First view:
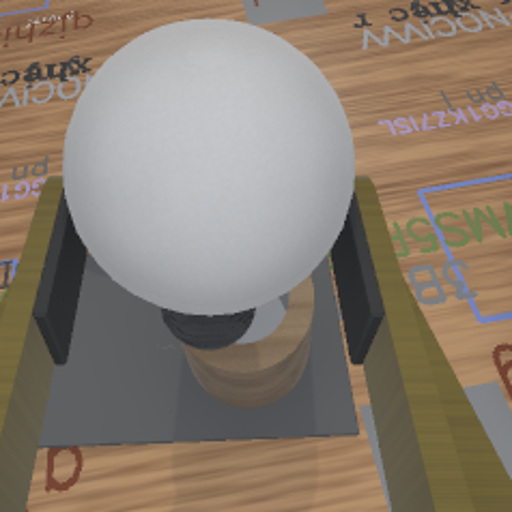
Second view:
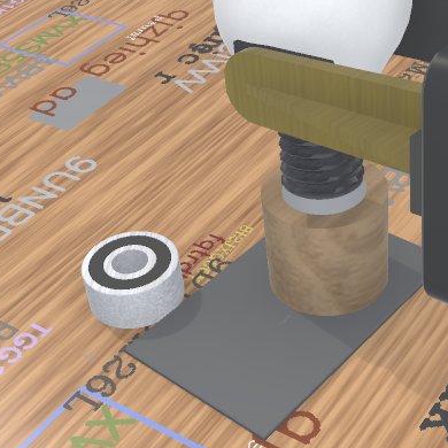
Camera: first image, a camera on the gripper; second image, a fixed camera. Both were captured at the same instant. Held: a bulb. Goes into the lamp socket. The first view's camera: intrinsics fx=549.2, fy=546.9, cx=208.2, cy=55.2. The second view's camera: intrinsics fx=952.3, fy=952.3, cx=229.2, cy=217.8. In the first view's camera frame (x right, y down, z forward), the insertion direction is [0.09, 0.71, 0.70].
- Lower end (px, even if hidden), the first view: [208, 301]
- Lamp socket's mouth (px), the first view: [240, 291]
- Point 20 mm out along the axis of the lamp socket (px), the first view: [236, 261]
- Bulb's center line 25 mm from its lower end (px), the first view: [208, 251]
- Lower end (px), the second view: [322, 180]
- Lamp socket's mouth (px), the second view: [324, 188]
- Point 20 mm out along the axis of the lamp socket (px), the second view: [321, 137]
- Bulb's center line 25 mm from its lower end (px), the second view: [318, 106]
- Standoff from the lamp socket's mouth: 11 mm
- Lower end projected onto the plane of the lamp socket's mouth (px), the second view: [324, 208]
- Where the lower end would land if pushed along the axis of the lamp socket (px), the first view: [212, 317]

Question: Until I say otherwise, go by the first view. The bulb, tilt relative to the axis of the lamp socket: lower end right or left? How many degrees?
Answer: 6° left

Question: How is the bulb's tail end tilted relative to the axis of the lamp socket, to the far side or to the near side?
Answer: Far side

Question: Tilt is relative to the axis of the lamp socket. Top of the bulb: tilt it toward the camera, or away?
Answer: Toward

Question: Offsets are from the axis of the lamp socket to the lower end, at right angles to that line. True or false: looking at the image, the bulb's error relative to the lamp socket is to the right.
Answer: False

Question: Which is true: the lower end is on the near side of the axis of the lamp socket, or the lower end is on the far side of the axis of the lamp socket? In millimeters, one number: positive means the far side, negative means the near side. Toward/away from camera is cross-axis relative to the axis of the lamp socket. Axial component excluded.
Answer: -5

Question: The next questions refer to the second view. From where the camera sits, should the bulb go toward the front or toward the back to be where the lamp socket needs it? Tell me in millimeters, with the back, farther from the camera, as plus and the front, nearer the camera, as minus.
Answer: +11 mm

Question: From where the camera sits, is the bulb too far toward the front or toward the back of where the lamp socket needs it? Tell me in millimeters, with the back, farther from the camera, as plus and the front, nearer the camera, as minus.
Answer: -11 mm
